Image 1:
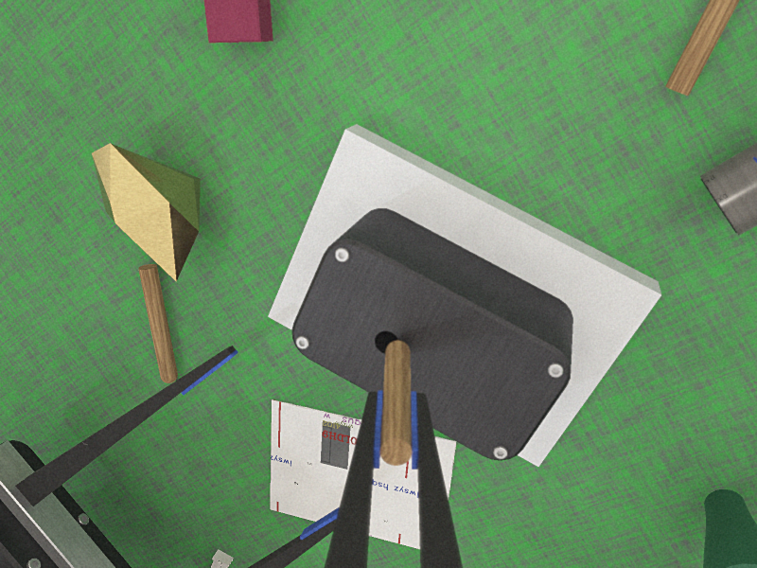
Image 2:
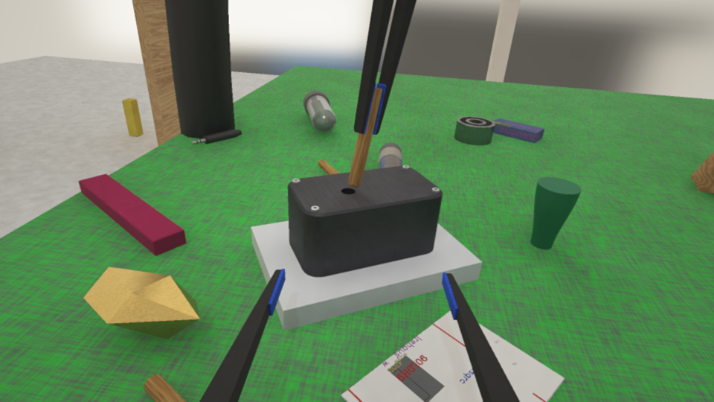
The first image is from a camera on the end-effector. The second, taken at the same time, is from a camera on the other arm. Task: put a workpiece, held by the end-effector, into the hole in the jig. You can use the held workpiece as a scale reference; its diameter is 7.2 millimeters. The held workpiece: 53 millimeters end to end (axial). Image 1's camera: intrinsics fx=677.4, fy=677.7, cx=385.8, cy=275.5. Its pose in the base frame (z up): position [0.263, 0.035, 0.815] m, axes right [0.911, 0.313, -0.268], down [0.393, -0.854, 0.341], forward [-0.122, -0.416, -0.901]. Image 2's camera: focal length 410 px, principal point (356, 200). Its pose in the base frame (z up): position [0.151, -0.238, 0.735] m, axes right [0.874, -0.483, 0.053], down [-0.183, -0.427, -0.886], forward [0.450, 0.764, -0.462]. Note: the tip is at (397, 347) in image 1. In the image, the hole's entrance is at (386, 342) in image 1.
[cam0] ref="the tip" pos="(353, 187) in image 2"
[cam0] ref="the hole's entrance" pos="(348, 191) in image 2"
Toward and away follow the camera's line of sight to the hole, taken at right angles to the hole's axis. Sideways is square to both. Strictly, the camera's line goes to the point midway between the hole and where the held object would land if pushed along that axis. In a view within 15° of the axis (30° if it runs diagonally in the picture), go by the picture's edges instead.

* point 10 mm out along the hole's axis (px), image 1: (377, 357)
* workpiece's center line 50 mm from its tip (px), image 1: (396, 445)
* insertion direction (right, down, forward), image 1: [0.27, -0.34, 0.90]
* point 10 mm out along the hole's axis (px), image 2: (349, 174)
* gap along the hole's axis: 1.4 mm
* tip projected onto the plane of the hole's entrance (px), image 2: (353, 189)
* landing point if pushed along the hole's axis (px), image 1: (399, 345)
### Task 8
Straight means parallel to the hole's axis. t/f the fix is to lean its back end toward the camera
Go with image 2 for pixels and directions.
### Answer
true
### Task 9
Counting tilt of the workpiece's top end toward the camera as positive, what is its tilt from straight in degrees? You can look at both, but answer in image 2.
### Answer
-11°
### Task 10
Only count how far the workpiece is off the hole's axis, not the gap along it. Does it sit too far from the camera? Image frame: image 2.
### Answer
Yes.
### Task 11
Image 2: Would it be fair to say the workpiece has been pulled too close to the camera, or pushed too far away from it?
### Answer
pushed
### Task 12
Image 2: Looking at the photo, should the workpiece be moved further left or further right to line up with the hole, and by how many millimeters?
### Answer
Further left, 2.8 mm
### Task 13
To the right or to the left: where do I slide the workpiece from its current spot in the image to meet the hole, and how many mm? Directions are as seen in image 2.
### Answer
To the left, 2.8 mm
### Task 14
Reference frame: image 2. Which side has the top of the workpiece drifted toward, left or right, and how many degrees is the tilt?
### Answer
Right, 9°
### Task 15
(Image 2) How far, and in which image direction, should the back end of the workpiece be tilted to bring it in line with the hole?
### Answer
9° to the left
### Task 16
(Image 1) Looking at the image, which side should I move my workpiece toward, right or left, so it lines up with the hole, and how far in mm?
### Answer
Left, 3.5 mm
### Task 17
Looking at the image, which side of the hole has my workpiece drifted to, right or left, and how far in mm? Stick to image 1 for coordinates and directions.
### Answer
Right, 3.5 mm
